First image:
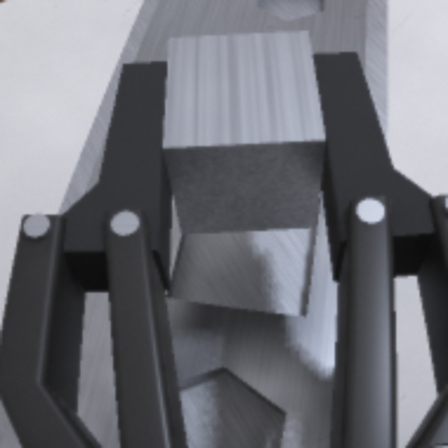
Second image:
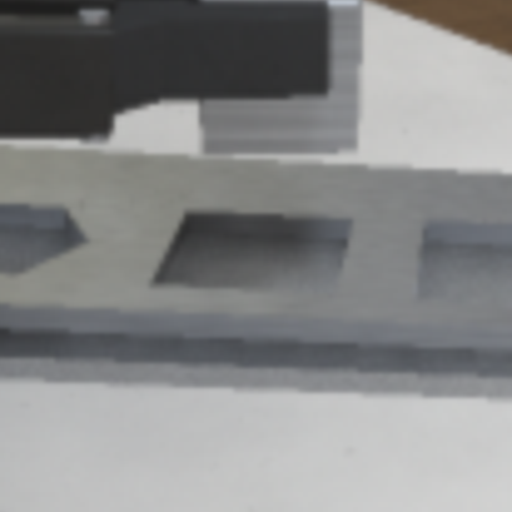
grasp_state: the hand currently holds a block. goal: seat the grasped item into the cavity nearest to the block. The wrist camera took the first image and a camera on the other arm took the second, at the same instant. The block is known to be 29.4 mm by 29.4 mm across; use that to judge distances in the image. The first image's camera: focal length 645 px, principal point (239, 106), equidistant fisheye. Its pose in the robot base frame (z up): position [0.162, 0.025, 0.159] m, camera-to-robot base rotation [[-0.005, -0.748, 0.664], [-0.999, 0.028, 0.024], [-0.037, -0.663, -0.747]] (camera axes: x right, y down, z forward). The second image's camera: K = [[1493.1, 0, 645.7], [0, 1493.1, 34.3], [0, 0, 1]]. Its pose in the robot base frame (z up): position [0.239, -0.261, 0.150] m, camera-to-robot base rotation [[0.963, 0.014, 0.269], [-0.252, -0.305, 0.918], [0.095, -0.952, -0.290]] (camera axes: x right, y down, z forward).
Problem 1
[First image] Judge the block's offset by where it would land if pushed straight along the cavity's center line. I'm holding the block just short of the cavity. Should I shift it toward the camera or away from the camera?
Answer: I should shift it toward the camera.
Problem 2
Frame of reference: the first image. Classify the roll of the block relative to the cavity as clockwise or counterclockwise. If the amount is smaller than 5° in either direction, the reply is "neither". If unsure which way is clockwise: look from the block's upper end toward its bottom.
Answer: counterclockwise
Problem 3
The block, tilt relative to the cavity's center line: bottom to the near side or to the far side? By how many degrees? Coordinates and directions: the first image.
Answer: 0°
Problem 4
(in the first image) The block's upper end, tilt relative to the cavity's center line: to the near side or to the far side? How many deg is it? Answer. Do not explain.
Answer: 0°
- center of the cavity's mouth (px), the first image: (246, 246)
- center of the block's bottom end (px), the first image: (245, 176)
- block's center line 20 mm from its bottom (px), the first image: (243, 120)
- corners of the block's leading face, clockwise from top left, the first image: (183, 130), (303, 124), (316, 227), (181, 234)
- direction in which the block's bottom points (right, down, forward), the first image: [0.04, 0.66, 0.75]
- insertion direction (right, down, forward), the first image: [0.04, 0.66, 0.75]
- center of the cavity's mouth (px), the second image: (257, 249)
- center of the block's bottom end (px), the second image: (276, 126)
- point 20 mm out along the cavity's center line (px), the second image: (259, 159)
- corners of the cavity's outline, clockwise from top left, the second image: (187, 209), (353, 218), (335, 293), (148, 285)
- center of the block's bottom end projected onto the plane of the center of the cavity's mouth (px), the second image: (273, 250)
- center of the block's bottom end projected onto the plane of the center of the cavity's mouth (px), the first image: (248, 236)
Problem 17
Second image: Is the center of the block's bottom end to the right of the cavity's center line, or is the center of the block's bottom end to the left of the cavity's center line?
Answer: right
